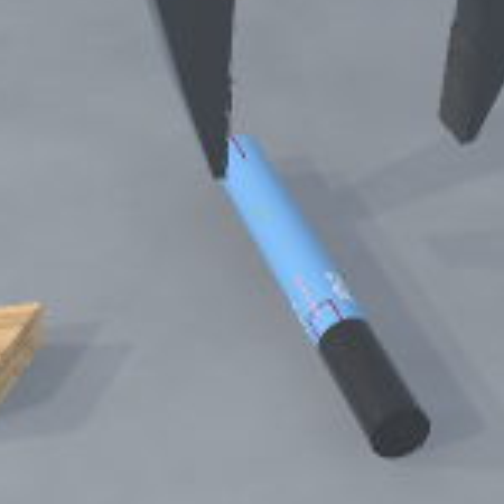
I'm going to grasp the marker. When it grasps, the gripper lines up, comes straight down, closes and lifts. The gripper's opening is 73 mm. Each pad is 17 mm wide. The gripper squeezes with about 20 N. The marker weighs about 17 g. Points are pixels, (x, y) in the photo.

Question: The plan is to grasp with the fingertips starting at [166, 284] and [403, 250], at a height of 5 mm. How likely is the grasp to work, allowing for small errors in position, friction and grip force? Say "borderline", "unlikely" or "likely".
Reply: likely
